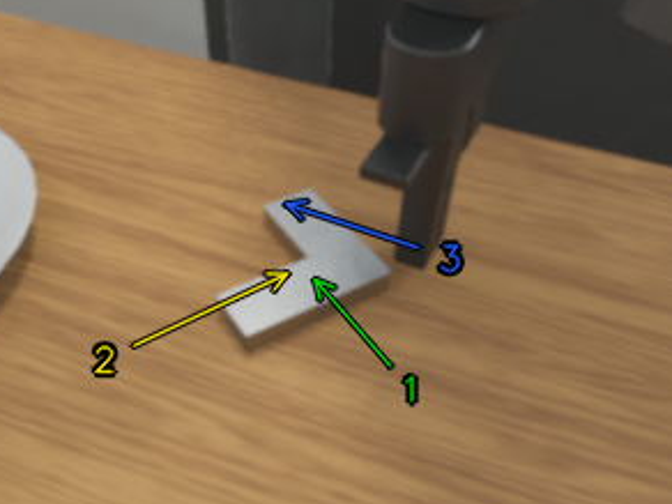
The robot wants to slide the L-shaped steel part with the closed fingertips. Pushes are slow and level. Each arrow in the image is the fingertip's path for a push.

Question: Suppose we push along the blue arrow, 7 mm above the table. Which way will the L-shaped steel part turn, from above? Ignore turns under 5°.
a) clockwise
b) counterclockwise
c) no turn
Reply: b
